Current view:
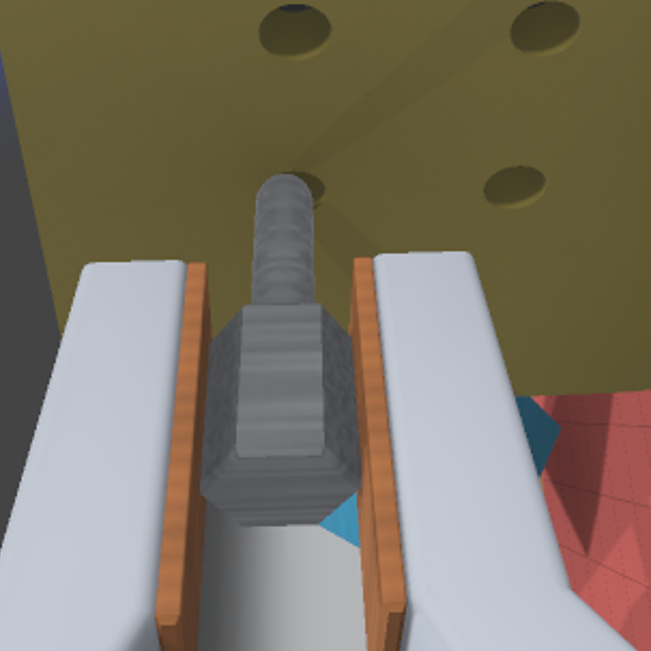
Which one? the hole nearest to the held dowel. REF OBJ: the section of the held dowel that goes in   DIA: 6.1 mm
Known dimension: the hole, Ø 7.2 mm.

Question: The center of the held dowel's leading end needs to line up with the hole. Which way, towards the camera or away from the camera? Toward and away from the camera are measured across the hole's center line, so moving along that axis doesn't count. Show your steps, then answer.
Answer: Tip at x=284, y=181, hole at x=293, y=193
Gap along the axis ≈ 0.2 mm
Pushed straight in, it lands at x=284, y=180
Its miss has a component of 13.5 px towards the camera
Scale that way ≈ 6.17 px/mm
Offset = 13.5 / 6.17 = 2.2 mm
Answer: away
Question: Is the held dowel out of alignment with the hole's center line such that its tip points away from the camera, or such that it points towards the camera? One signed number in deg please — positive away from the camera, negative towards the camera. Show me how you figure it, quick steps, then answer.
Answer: If it were straight, the held dowel would be seen about 49° from end-on
It's seen about 49° from end-on
Its rear end leans 49 - 49 = 0°
Answer: 0
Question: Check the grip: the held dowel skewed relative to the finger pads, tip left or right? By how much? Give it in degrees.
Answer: 1 degree right
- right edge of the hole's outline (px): x=326, y=192
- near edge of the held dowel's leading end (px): x=284, y=172
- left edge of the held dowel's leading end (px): x=271, y=181
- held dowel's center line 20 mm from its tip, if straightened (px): x=286, y=353
